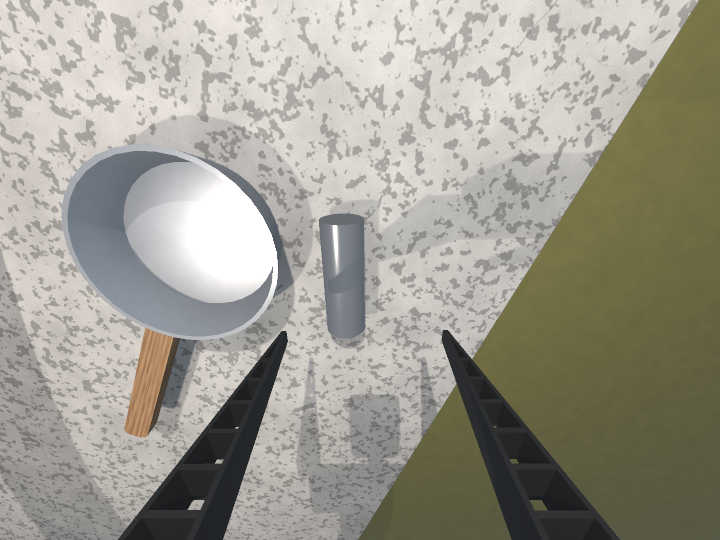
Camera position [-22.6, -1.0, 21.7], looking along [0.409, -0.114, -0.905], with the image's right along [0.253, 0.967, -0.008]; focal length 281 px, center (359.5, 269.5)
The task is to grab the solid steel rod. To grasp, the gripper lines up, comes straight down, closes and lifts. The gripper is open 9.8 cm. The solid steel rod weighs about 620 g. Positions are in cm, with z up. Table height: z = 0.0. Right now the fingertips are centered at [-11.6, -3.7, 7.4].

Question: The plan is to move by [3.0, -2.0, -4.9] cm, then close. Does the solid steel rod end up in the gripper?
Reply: No.
